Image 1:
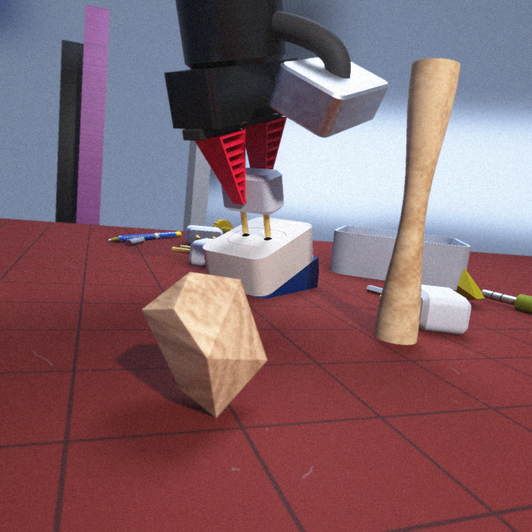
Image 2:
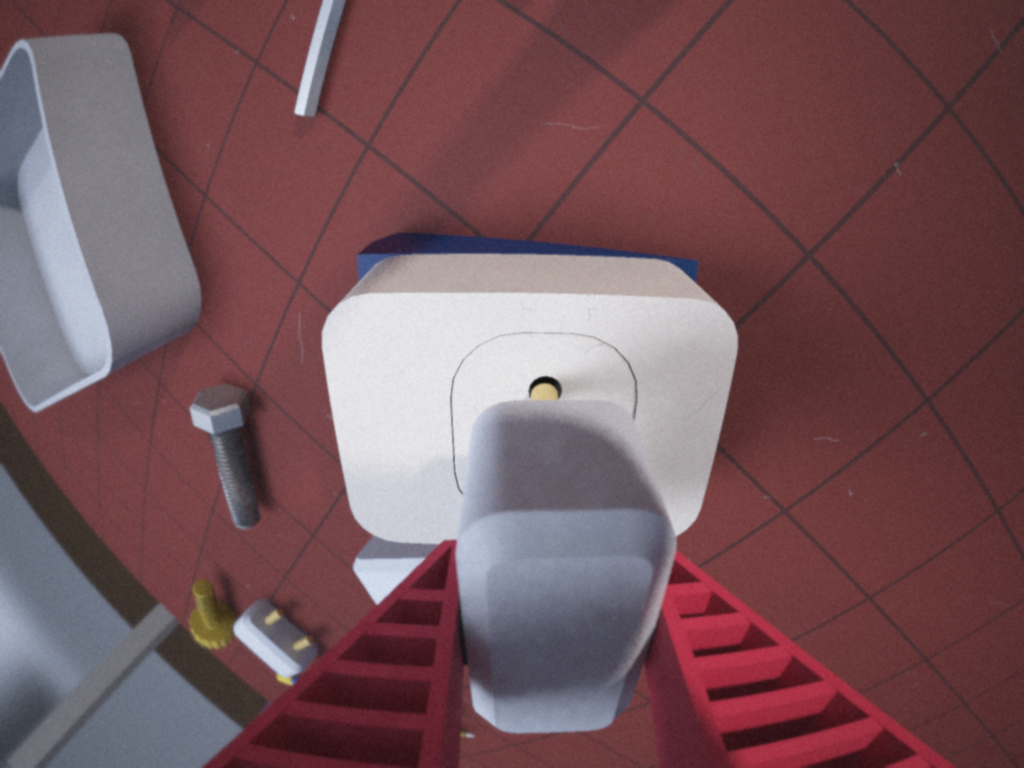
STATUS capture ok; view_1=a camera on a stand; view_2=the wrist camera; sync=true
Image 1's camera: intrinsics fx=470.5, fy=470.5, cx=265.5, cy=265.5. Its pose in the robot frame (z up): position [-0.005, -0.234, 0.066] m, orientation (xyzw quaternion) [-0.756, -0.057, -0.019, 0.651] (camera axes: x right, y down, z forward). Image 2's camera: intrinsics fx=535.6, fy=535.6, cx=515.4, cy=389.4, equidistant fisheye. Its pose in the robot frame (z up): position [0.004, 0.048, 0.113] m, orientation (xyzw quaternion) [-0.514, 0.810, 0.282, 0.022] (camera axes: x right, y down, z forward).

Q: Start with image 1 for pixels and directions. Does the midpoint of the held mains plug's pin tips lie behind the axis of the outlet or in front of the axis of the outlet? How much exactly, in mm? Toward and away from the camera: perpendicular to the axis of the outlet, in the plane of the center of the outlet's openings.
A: 0.0 mm

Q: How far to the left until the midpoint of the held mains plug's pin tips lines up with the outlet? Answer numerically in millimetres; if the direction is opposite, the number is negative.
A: 0.2
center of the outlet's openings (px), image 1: (256, 236)
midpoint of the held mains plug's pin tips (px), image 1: (256, 234)
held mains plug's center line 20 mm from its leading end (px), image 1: (253, 207)
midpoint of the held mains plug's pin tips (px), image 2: (542, 442)
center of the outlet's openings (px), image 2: (542, 438)
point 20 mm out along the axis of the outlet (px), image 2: (549, 512)
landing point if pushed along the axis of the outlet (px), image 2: (542, 437)
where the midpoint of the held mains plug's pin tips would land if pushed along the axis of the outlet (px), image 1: (257, 236)
